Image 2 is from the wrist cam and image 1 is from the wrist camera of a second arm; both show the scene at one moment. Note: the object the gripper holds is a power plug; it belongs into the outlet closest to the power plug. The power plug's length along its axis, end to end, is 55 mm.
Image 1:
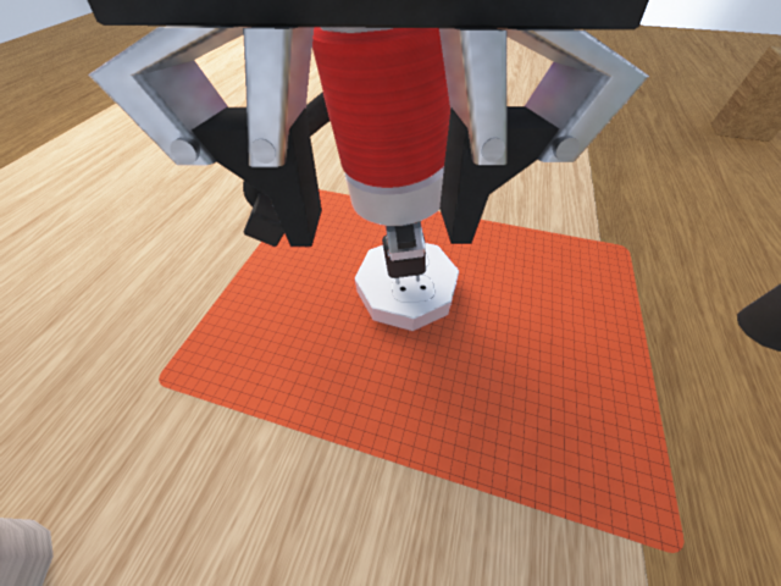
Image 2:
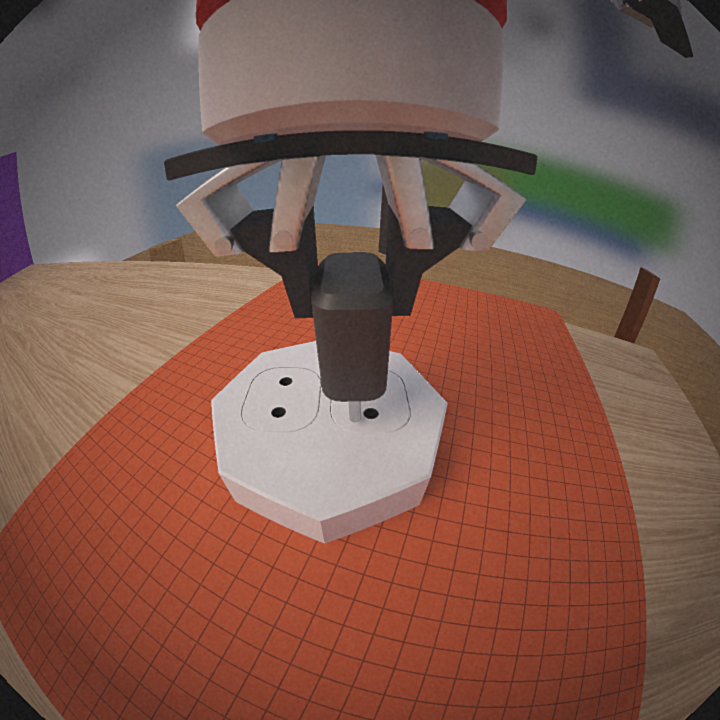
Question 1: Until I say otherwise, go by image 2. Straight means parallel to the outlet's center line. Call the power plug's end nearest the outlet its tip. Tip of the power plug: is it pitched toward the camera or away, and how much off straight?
Away, 5°
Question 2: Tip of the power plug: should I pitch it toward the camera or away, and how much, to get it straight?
Toward, 5°
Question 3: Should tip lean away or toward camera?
toward
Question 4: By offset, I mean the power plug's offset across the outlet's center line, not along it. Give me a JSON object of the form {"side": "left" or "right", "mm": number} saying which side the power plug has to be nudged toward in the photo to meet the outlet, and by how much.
{"side": "right", "mm": 6.0}
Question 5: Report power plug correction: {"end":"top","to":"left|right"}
{"end":"top","to":"right"}
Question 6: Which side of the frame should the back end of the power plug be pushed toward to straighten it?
Right
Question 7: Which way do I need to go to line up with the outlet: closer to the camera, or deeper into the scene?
Deeper into the scene.
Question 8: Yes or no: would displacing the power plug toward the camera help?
No
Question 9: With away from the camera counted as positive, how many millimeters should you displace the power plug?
4.6 mm
